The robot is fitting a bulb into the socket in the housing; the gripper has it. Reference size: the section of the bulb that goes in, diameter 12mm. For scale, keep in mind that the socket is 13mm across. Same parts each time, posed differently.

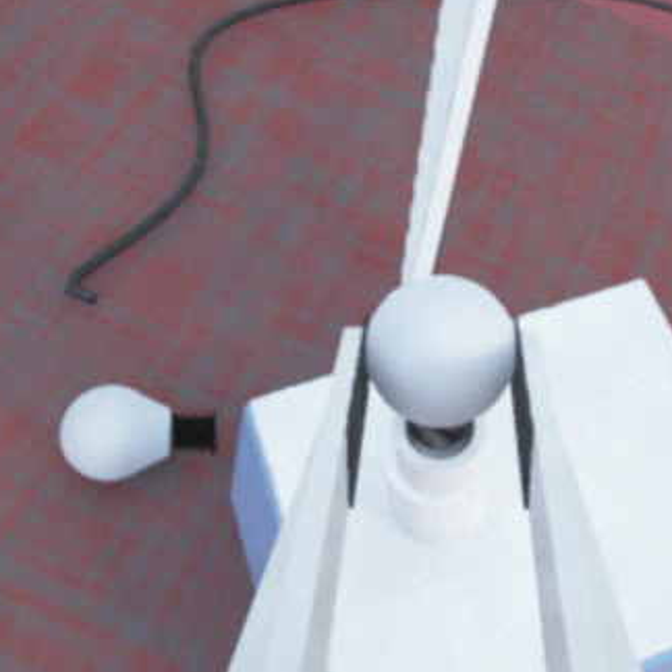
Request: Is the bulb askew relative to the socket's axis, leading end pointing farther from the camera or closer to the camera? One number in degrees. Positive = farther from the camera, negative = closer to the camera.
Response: 0.0
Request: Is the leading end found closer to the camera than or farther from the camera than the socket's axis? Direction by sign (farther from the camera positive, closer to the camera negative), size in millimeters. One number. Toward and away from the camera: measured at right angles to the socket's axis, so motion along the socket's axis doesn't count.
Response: 0
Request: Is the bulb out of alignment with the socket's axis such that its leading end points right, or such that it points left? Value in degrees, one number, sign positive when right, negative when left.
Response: 0.0
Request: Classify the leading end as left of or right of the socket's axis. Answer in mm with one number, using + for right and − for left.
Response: 0
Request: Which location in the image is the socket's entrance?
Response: [439, 426]

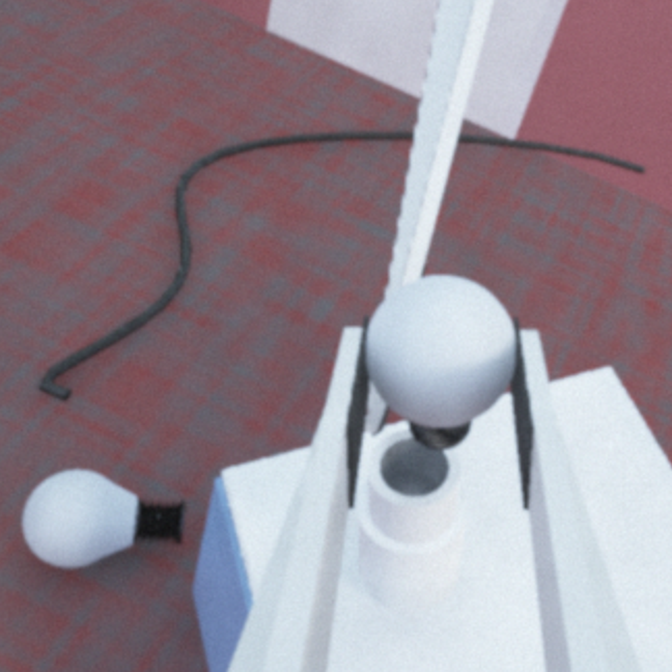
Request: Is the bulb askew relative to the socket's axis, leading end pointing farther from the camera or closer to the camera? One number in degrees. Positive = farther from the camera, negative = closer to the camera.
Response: 11.8
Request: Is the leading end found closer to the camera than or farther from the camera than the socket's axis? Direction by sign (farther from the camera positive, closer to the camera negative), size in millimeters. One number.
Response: 3
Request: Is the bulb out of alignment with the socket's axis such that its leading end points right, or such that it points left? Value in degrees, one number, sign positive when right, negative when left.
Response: 1.8
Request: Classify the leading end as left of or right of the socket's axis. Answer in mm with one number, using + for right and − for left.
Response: 4
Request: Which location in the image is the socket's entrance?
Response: [414, 466]

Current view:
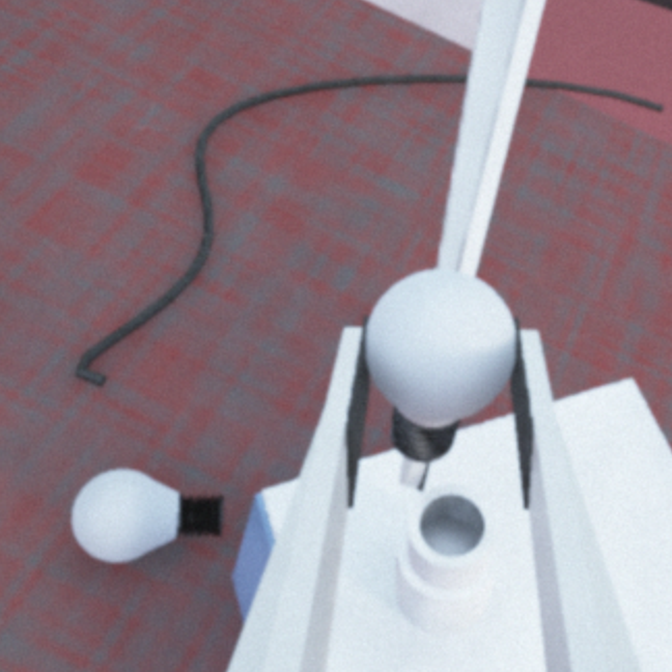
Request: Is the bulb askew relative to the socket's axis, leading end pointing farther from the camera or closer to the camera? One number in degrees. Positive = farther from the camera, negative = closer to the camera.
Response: -5.9
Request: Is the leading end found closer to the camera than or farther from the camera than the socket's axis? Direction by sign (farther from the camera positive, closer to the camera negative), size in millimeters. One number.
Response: 5
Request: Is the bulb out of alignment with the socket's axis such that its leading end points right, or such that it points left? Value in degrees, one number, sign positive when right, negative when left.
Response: -3.7
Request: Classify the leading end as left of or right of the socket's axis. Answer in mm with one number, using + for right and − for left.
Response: -7
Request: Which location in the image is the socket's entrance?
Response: [452, 525]

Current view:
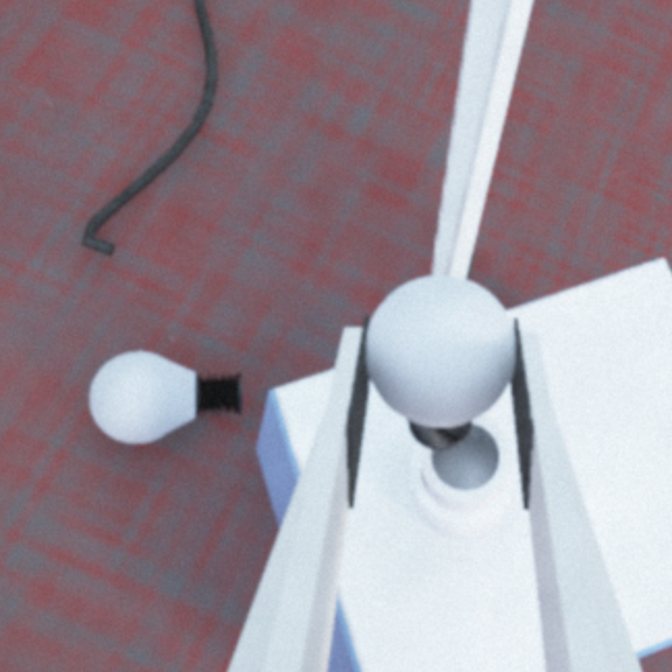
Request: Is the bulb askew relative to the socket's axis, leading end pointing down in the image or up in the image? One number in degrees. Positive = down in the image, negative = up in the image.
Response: 10.9
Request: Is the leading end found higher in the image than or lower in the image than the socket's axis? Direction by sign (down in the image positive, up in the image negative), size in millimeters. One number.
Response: -4
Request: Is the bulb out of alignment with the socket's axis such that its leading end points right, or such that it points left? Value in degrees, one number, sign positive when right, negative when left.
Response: 0.0
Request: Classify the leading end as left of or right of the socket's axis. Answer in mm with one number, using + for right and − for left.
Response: -5
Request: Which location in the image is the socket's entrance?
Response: [465, 456]

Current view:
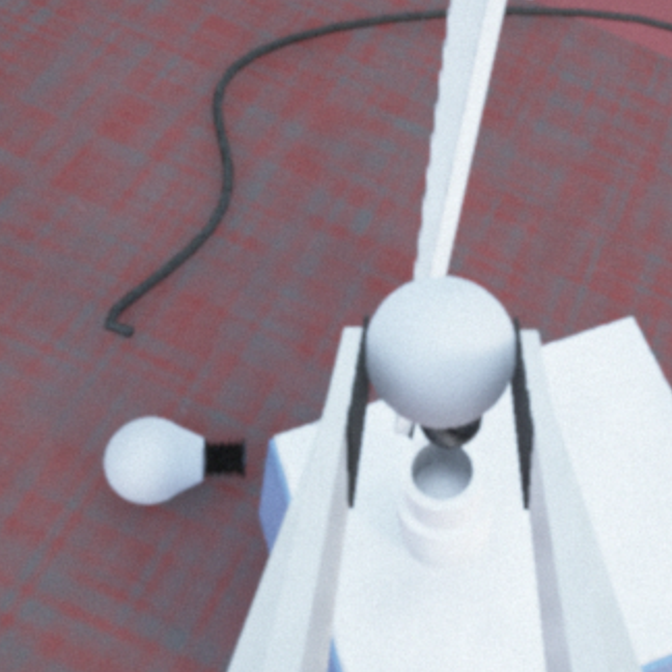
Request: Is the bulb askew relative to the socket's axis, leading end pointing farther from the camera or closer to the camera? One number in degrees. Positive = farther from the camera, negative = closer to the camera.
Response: -0.4
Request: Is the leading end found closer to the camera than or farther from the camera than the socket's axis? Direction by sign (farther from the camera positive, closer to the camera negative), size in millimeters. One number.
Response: -1
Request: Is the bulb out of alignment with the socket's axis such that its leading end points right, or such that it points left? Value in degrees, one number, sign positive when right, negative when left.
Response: 2.7
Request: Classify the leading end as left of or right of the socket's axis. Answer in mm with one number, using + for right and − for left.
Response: 2
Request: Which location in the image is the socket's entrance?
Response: [442, 470]
